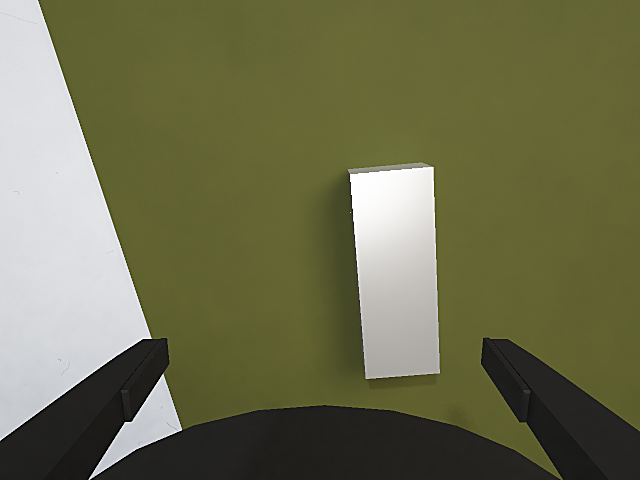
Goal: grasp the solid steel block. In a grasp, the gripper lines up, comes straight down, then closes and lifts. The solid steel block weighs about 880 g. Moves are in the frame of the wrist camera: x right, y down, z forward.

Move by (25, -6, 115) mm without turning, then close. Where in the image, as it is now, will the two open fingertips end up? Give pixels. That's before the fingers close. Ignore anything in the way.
(282, 290) and (453, 289)

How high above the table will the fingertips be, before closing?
2 mm

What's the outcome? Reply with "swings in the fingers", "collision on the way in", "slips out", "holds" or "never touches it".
holds
